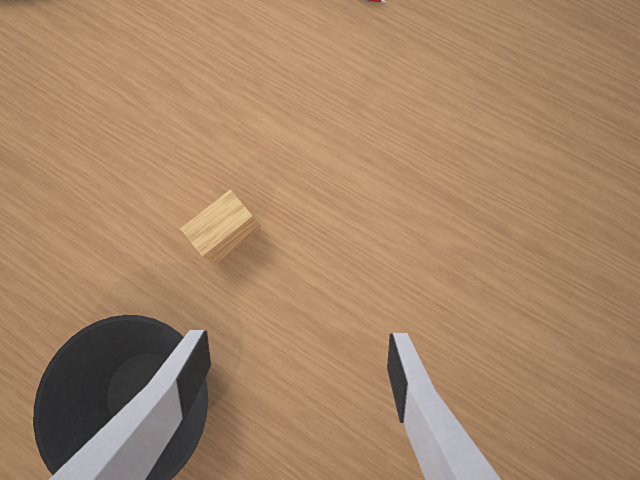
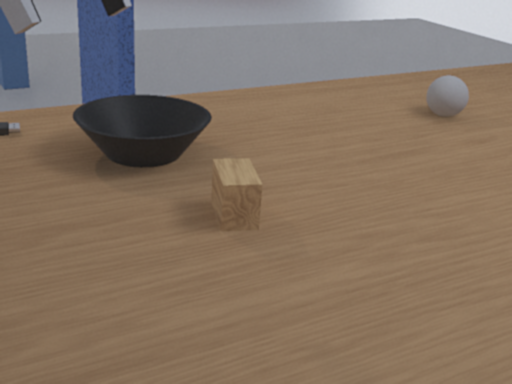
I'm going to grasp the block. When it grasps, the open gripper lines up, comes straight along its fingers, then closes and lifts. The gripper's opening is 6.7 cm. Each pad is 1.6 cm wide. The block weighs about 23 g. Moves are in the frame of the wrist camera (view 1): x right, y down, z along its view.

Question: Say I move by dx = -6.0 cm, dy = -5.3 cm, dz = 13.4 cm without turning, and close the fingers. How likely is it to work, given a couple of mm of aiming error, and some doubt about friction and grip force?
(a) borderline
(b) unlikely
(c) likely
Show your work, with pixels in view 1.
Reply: Open fingertips: (187, 223) and (274, 224)
Their height above the table: 1.1 cm
Way in: clear.
The fingers overlap it by 3.1 cm from their tips.
Width at the pads: 4.9 cm
Once gripped, the pads press on it head-on.
Weight: about 23 g
Center of mass: (223, 227)
The pads can hold that.
Answer: c

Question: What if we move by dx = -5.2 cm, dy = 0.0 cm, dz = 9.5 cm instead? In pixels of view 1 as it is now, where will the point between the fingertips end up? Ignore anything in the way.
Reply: (227, 303)

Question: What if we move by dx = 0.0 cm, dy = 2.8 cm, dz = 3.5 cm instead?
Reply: (302, 385)
